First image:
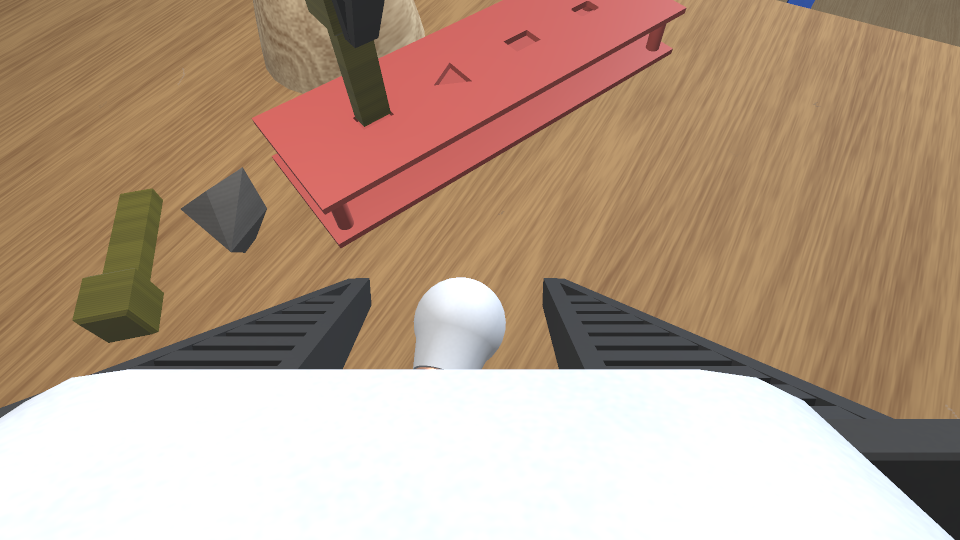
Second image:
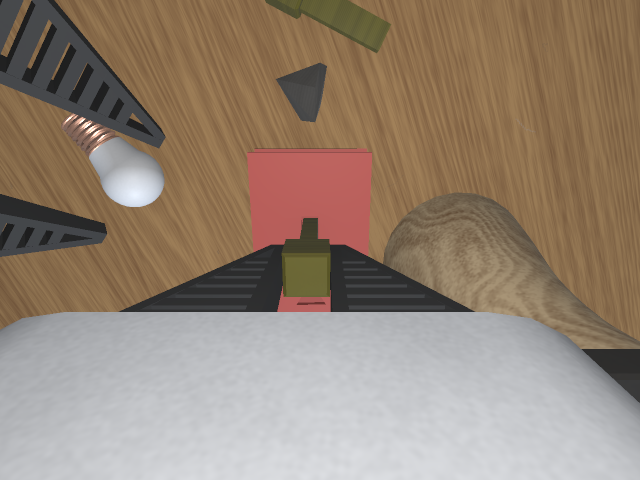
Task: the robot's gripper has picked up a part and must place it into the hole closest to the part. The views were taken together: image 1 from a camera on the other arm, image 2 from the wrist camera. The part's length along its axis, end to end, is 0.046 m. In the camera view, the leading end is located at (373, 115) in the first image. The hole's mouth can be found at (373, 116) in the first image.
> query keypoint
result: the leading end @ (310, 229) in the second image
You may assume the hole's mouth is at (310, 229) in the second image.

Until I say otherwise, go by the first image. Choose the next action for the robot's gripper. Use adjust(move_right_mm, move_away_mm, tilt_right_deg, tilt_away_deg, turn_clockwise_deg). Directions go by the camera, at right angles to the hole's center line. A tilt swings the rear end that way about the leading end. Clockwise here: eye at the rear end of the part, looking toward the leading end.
adjust(0.1, -0.2, 0, 0, 0)
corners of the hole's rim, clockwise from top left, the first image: (352, 117), (382, 102), (394, 114), (364, 129)
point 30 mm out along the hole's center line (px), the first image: (348, 22)
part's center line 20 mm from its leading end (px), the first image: (356, 57)
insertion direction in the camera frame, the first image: [0.03, 0.53, 0.85]
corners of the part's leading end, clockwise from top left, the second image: (303, 218), (317, 218), (317, 241), (303, 241)
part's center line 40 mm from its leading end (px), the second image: (307, 268)
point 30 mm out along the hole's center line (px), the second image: (307, 256)
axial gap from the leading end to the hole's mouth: 0 mm
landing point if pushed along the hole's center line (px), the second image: (310, 229)
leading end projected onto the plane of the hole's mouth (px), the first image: (373, 115)
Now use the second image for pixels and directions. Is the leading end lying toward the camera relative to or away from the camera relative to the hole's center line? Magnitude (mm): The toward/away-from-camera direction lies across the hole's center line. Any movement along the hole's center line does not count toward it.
0 mm
